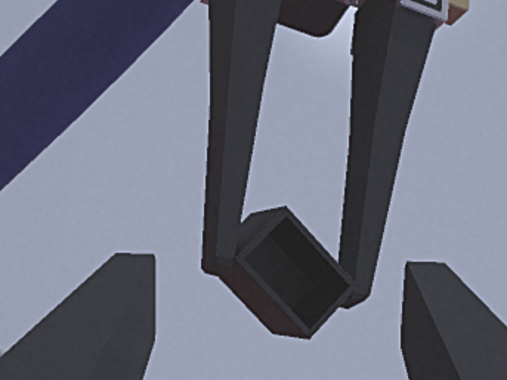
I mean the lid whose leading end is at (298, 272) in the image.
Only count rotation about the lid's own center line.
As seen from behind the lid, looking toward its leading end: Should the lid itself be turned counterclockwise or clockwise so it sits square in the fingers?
Clockwise
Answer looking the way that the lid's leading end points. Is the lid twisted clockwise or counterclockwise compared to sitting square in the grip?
Counterclockwise
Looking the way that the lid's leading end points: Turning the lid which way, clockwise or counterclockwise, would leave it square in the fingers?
Clockwise
